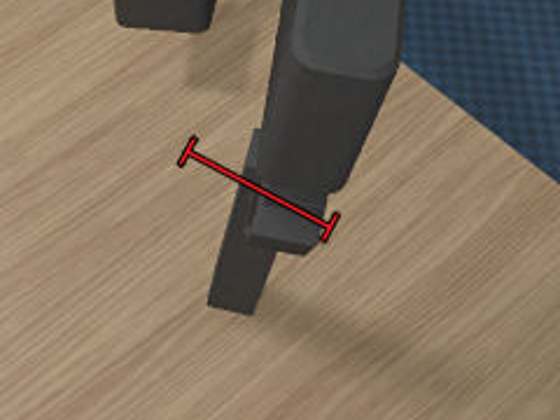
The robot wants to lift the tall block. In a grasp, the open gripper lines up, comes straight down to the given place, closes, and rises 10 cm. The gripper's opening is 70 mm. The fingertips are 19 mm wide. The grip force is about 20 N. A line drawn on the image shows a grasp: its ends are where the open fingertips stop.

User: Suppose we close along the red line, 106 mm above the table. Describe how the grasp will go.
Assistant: It's held firmly, and lifts cleanly.
